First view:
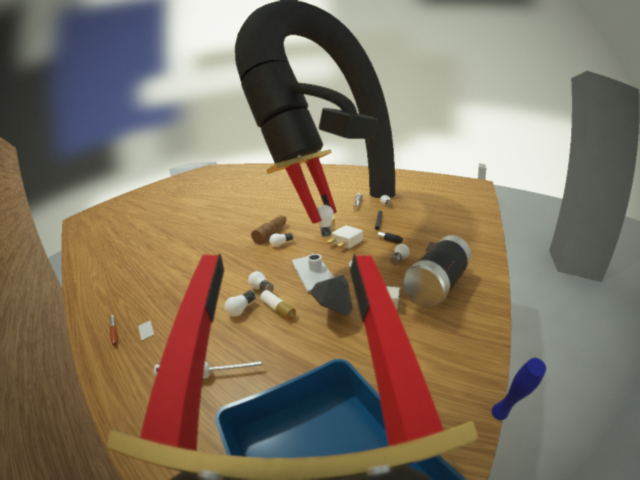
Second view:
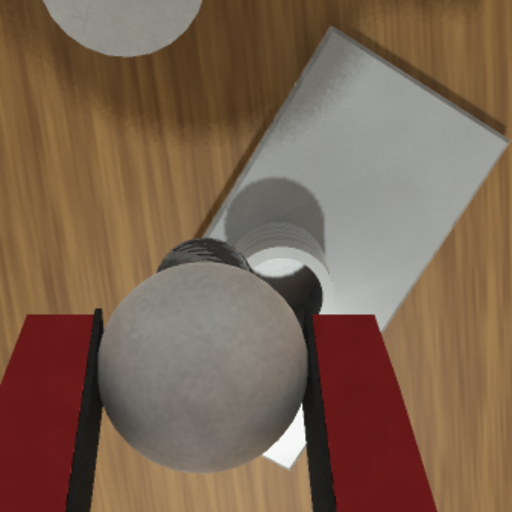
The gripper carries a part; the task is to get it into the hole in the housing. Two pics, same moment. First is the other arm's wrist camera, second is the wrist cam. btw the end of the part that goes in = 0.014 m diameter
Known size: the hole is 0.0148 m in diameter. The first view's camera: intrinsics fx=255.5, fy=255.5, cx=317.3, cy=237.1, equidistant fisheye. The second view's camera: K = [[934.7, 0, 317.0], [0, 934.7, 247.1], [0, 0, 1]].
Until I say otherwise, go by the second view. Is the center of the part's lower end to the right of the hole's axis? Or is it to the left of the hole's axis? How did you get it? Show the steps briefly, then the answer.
Leading end at (204, 283), hole at (281, 298)
Gap along the axis ≈ 32.0 mm
Pushed straight in, it lands at (211, 224)
Its miss has a component of 68.0 px to the left
Scale that way ≈ 5.76 px/mm
Offset = 68.0 / 5.76 = 11.8 mm
=> Left

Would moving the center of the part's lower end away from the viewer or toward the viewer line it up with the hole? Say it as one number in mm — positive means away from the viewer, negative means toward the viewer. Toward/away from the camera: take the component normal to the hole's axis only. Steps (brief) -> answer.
The second view: leading end at (204, 283), hole at (281, 298)
The first view: leading end at (326, 234), hole at (314, 257)
Let g be the gap along the axis, d the offset away from the second view's camera, and s the offset to the right in the second view
s ≈ -11.8 mm
In the second view it looks -3.4 mm out along the axis: 0.33 g + 0.94 d + 0.1 s = -3.4
In the first view it looks 27.5 mm out along the axis: 0.87 g + 0.34 d - 0.37 s = 27.5
Solving: g = 31.9 mm, d = -13.6 mm
=> 13.6

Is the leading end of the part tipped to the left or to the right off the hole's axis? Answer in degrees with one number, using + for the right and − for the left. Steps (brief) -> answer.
Leading end at (204, 283)
30 mm back along its center line: (204, 370)
If it were straight, that would be at (194, 370)
The difference has a component of 9.2 px to the right
At about 9.32 px/mm, that's 9.2 / 9.32 = 1.0 mm
Its rear end leans asin(1.0 / 30) = 2° that way, so its leading end points to the left
=> -2
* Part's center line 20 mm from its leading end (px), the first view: (324, 220)
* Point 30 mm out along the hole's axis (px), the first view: (312, 237)
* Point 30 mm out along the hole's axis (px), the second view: (289, 365)
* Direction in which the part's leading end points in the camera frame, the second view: [-0.11, -0.28, 0.95]
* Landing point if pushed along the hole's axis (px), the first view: (327, 256)

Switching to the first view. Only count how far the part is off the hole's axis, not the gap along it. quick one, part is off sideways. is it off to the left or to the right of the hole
to the right
